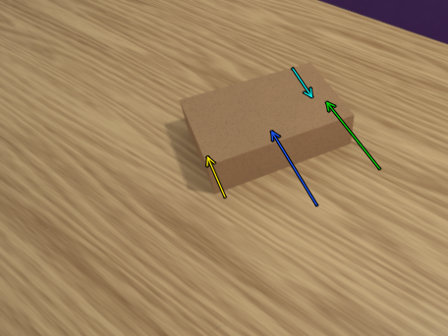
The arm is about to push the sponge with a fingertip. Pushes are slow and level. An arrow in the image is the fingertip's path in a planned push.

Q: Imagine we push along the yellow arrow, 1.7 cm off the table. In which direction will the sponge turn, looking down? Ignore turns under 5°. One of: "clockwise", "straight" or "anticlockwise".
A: clockwise
